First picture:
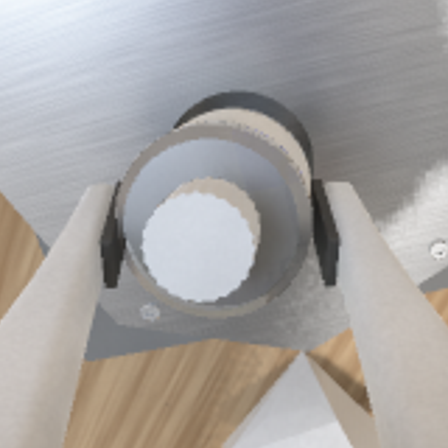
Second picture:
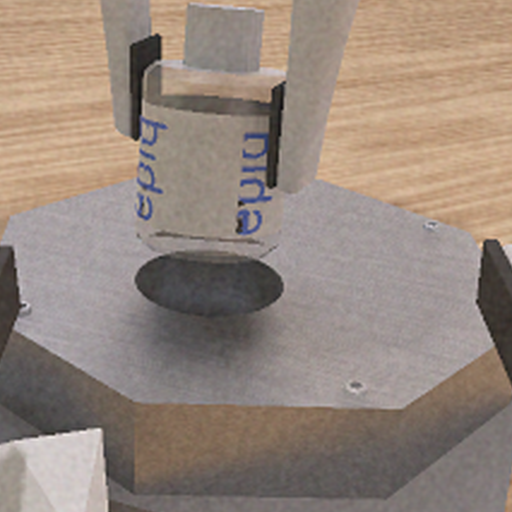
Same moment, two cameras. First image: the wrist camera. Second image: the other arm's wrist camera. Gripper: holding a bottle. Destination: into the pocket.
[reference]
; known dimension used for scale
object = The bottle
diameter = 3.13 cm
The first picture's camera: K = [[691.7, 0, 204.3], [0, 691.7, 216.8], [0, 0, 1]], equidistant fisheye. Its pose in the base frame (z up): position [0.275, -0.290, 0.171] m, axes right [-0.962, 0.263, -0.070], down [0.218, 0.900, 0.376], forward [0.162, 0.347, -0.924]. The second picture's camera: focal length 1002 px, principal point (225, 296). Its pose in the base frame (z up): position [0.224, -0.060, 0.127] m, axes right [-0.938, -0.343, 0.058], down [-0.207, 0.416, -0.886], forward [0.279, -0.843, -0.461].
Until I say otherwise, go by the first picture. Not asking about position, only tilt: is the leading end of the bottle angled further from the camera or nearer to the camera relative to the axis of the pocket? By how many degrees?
8.6 degrees further
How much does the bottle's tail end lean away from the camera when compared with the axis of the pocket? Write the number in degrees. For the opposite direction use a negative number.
-8.6
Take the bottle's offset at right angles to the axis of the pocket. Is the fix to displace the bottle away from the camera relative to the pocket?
No
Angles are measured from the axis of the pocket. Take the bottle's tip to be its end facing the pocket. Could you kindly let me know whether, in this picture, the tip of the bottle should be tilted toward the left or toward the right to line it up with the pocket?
The tip should be tilted toward the left.
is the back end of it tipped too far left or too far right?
left
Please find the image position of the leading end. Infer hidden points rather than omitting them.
(235, 183)
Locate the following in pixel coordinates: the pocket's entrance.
(238, 164)
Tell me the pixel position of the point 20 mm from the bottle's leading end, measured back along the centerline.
(223, 203)
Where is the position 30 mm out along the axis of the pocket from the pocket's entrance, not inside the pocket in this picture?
(234, 216)
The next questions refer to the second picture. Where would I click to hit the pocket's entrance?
(209, 281)
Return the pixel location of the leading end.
(206, 245)
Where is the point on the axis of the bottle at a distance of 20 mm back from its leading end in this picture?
(214, 153)
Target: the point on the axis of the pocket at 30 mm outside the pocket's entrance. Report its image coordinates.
(216, 152)
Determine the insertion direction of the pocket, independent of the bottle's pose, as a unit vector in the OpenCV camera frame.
[-0.06, 0.89, 0.46]
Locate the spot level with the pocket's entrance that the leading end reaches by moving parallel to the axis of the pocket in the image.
(204, 281)
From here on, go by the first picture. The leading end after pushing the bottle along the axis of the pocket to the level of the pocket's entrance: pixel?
(236, 169)
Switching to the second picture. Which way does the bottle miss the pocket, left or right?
left
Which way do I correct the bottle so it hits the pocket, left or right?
right
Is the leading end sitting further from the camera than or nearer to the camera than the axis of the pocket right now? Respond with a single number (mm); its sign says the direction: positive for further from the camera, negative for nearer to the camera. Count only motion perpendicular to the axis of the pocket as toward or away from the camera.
-0.6
